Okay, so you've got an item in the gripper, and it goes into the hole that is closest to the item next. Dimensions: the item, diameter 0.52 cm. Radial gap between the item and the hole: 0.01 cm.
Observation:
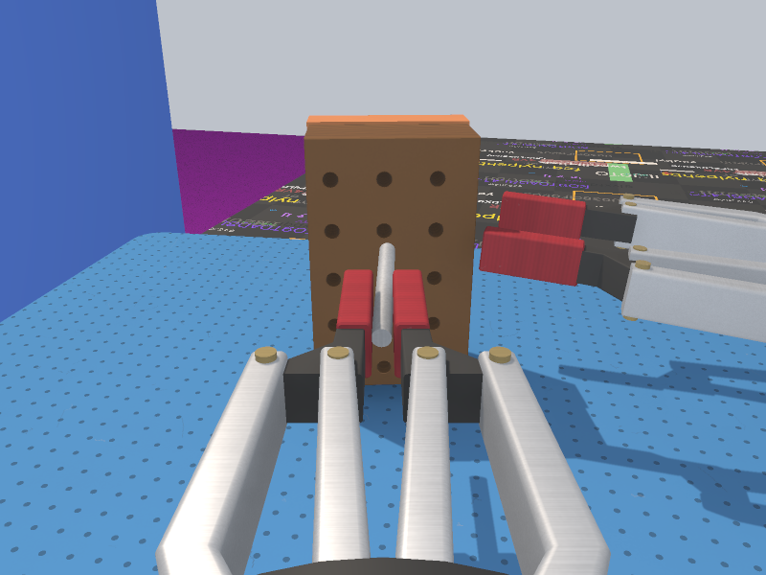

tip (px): (387, 250)
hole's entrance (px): (384, 231)
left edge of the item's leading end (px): (379, 251)
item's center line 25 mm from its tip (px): (385, 281)
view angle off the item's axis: 22°
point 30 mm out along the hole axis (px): (388, 260)
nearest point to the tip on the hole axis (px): (386, 250)
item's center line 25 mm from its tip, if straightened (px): (391, 278)
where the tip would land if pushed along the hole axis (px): (384, 230)
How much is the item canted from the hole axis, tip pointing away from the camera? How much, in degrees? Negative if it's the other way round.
-1
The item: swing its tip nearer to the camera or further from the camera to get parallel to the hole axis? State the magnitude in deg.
1° further
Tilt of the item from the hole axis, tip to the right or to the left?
right
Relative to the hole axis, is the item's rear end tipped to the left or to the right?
left
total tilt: 5°
